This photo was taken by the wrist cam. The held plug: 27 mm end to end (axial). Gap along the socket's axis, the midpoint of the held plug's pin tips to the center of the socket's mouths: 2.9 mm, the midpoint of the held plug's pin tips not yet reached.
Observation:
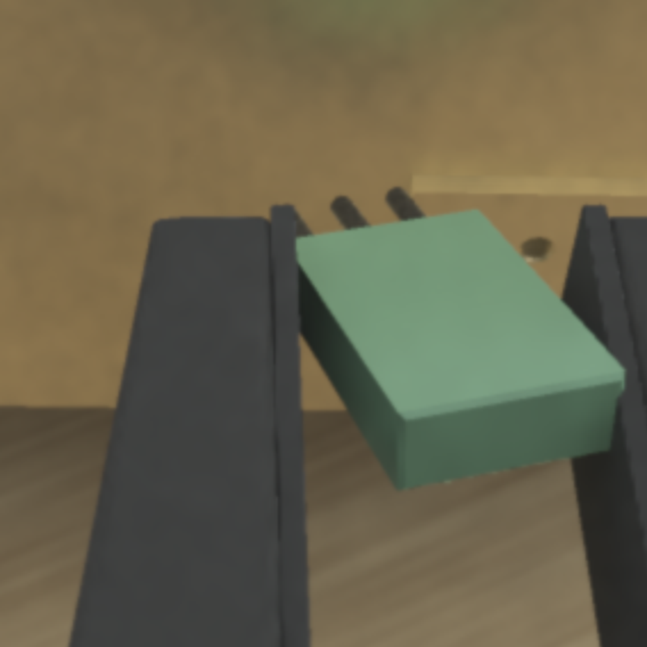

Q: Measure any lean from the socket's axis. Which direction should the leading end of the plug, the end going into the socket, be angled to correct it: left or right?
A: right

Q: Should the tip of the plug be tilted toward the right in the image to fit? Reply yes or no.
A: yes

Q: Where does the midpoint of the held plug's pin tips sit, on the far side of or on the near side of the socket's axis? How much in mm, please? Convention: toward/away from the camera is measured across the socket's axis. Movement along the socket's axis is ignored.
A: 9.1 mm to the near side

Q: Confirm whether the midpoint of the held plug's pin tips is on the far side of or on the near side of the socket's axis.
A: Near side

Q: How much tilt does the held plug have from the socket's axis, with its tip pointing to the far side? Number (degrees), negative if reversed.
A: 17

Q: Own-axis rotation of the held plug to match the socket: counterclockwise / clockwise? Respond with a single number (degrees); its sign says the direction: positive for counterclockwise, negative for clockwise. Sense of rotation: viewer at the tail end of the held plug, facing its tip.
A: -1

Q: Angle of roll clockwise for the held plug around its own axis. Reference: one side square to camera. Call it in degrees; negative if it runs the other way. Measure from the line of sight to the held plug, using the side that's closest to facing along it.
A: 32

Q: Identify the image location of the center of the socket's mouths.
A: (536, 250)

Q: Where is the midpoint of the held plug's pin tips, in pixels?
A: (341, 205)

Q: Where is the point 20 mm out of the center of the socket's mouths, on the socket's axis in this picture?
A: (576, 503)

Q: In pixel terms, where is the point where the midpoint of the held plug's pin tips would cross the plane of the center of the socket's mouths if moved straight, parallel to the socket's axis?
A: (339, 172)
